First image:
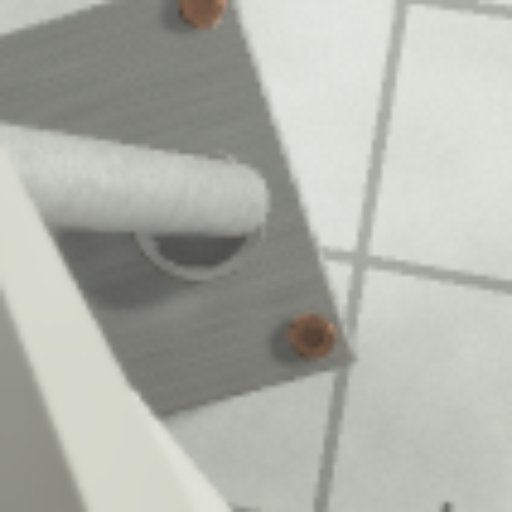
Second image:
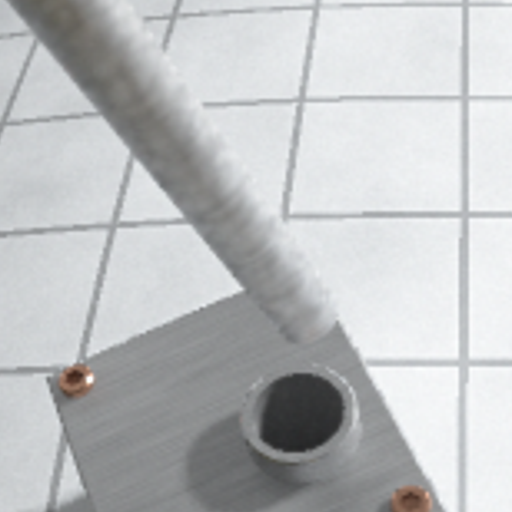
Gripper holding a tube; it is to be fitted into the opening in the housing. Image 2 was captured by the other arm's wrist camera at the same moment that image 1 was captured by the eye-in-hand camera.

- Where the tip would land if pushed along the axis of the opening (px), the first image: x=231, y=205
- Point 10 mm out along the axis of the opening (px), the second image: x=289, y=379
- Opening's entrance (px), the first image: x=197, y=214
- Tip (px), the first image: x=232, y=199
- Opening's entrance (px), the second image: x=298, y=412
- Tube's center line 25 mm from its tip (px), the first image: x=176, y=193
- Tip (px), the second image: x=308, y=316
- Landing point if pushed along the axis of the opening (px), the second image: x=326, y=400
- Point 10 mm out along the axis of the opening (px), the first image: x=196, y=212
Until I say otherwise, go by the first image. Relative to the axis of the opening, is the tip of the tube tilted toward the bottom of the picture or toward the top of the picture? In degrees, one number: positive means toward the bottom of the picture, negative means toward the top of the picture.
0
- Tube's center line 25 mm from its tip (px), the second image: x=233, y=217
